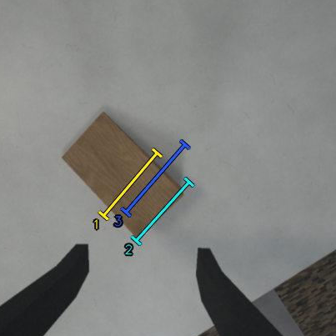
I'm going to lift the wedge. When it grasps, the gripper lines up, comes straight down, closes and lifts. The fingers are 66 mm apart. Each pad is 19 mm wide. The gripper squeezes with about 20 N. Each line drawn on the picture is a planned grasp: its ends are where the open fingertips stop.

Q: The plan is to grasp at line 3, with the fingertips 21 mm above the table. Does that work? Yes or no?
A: No
